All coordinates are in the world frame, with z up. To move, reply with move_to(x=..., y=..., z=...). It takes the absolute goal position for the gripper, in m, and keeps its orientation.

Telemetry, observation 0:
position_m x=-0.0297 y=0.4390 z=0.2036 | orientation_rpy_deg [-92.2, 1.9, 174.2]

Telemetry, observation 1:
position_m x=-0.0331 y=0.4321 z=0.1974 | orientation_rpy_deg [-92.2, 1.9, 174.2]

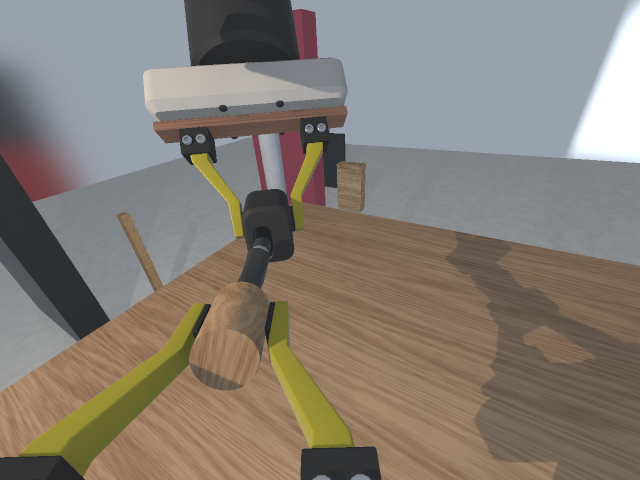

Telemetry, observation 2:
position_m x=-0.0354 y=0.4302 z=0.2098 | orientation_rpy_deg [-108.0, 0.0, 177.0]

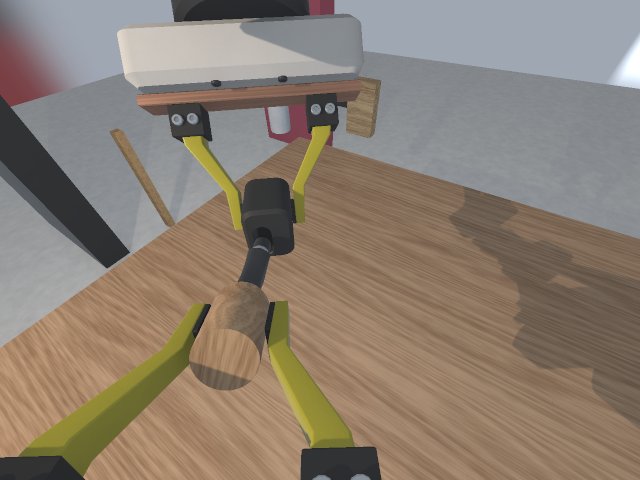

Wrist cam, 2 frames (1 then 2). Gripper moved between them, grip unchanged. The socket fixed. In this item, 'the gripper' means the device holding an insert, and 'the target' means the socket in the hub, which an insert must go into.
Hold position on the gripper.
move_to(x=-0.0354, y=0.4302, z=0.2098)

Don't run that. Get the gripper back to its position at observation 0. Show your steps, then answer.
Now at x=-0.0354 y=0.4302 z=0.2098
Move by x=0.0057 y=0.0088 z=-0.0062
x: -0.0354 + 0.0057 = -0.0297
y: 0.4302 + 0.0088 = 0.4390
z: 0.2098 - 0.0062 = 0.2036
Answer: move_to(x=-0.0297, y=0.4390, z=0.2036)
